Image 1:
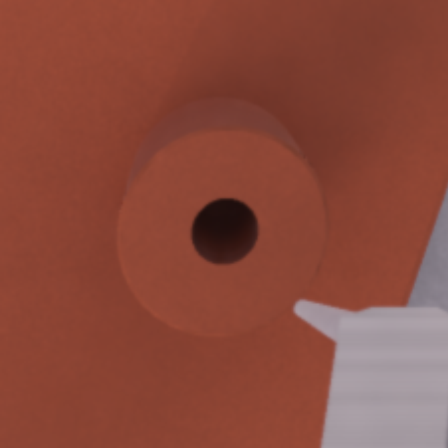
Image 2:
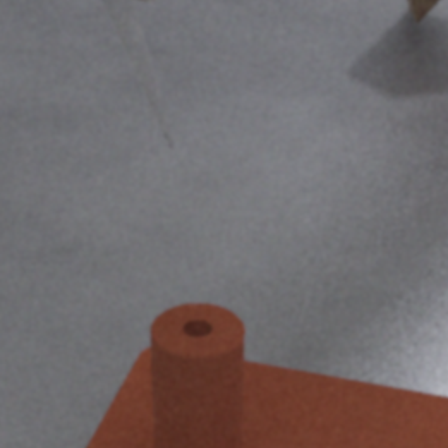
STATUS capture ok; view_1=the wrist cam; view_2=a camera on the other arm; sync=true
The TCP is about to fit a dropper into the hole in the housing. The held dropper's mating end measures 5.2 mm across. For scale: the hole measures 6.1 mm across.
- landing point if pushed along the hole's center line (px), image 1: [270, 218]

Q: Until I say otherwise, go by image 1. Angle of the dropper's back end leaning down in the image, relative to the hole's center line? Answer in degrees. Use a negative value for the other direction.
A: -1

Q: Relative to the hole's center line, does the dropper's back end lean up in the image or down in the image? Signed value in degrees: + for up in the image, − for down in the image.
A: 1
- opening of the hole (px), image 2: [197, 328]
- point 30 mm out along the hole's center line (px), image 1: [235, 294]

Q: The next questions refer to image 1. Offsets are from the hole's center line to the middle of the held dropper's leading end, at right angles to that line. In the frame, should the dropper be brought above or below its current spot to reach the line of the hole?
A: Below

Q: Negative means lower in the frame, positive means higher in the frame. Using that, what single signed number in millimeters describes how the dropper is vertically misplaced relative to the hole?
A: +1.0 mm
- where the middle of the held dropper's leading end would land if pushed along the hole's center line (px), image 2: [177, 331]
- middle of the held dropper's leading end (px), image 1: [301, 308]
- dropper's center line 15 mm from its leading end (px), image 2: [145, 73]
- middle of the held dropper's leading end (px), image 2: [173, 147]
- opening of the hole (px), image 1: [225, 231]

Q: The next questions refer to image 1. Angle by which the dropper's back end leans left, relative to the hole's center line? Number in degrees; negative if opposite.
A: -18

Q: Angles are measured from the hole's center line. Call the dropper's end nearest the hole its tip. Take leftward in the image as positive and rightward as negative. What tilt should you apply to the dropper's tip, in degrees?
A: -18°
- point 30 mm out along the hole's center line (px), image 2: [196, 197]

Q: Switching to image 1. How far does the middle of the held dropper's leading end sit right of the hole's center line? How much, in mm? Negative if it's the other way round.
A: 4.0
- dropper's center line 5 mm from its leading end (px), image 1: [330, 320]

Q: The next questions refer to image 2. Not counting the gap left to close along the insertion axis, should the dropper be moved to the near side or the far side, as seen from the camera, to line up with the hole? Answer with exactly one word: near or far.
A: far

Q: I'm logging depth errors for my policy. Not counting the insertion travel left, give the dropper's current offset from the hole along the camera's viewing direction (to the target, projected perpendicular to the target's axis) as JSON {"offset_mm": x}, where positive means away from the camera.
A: {"offset_mm": -1.1}
